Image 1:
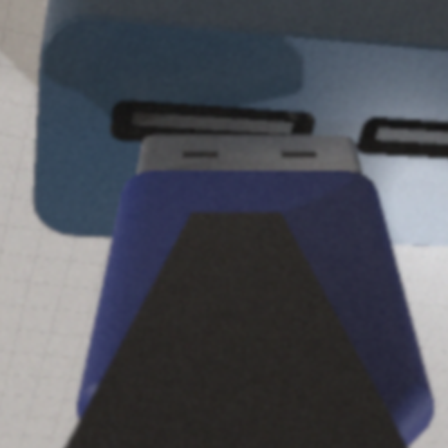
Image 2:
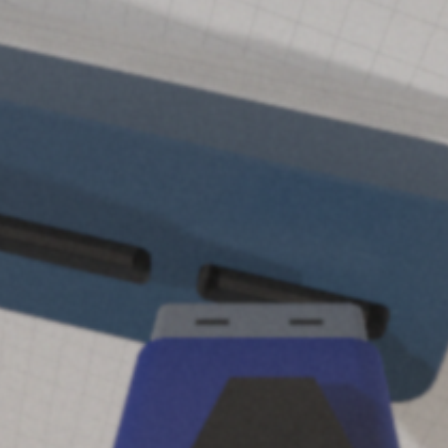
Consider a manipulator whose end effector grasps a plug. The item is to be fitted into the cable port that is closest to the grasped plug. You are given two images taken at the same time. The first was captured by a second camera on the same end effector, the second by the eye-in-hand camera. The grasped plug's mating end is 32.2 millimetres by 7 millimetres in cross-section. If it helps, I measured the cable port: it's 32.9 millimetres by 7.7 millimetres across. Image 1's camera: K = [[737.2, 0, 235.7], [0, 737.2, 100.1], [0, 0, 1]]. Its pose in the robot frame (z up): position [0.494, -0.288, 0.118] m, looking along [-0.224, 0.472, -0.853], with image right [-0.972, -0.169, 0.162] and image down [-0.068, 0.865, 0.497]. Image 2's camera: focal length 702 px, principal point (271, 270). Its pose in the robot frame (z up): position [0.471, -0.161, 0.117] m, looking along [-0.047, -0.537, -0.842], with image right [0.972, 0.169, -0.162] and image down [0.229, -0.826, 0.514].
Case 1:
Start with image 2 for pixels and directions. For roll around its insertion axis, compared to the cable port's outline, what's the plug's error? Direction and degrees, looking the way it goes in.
Counterclockwise 10°
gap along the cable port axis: 7.5 mm
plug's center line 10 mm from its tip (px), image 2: (259, 360)
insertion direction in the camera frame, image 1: [-0.16, -0.50, 0.85]
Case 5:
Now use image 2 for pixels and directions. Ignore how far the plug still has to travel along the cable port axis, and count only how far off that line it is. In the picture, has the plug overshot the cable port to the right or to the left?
It has overshot to the left.
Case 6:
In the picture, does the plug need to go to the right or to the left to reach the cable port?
It needs to go to the right.
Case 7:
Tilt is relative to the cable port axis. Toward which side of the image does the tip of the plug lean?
Left
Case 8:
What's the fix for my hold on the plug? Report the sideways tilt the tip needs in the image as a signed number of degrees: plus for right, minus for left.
9°
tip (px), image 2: (260, 321)
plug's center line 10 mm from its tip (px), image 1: (249, 195)
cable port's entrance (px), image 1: (215, 126)
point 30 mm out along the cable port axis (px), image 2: (260, 427)
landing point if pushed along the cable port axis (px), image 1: (240, 128)
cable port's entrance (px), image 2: (291, 302)
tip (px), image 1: (248, 154)
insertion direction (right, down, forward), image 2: [0.16, -0.51, 0.84]
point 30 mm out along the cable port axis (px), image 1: (248, 253)
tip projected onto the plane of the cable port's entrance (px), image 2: (267, 296)
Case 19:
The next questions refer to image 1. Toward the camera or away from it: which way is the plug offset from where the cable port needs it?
Away
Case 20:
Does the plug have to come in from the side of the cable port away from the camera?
Yes
